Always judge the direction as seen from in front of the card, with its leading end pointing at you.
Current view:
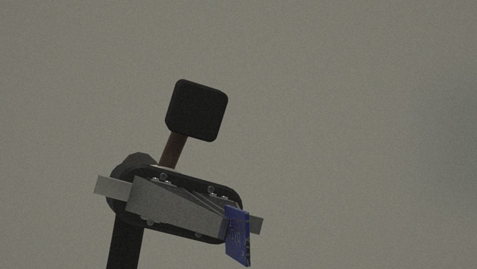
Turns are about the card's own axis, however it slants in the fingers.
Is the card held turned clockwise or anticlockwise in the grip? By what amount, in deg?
17.6° anticlockwise
